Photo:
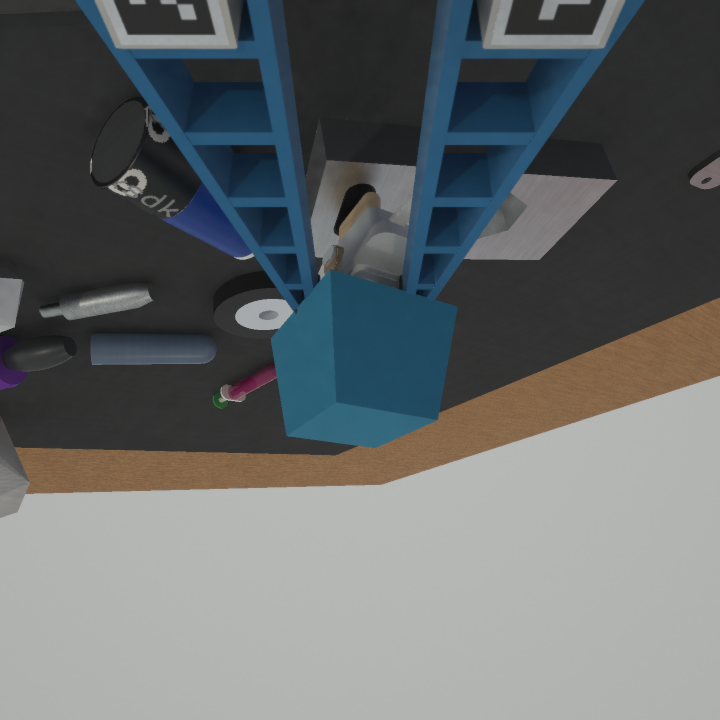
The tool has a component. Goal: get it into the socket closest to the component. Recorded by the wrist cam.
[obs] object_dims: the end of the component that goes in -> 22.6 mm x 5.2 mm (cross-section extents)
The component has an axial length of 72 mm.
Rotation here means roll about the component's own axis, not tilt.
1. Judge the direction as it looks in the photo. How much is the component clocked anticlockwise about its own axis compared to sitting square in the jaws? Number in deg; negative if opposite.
-28
